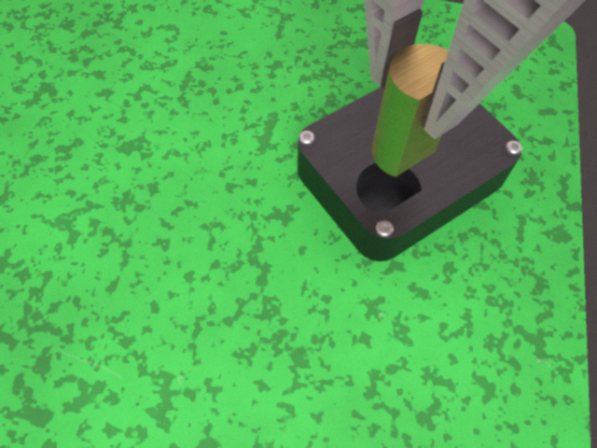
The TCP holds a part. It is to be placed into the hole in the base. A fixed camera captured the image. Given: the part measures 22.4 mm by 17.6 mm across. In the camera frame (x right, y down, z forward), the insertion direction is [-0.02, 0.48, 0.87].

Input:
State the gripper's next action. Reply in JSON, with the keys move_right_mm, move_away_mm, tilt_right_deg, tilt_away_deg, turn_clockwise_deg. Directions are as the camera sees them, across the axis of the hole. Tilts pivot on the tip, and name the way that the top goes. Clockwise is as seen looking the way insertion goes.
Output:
{"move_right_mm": -1.3, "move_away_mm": 0.5, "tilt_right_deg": 0, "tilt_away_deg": 0, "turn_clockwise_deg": 2}
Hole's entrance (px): (388, 188)
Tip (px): (403, 151)
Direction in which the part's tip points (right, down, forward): [-0.02, 0.48, 0.87]
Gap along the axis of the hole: 25.1 mm
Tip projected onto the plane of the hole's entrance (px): (391, 190)
